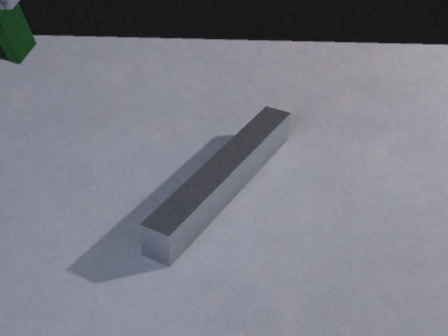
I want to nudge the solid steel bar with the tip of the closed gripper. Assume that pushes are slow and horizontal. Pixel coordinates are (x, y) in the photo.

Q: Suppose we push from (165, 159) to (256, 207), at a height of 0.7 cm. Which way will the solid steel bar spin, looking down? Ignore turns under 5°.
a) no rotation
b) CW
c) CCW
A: c
